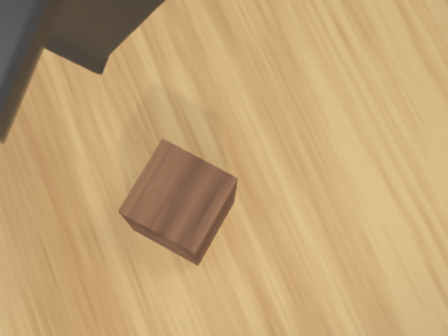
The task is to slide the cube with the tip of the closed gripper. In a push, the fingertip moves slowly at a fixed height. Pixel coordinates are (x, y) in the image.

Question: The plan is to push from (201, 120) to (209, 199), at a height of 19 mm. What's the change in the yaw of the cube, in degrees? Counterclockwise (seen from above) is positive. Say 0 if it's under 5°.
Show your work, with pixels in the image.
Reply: In the image, it goes mostly down.
The center of mass is at (181, 206).
The push's line passes right of the center of mass.
Pushing down, right of the center of mass, turns it clockwise.
Answer: -20
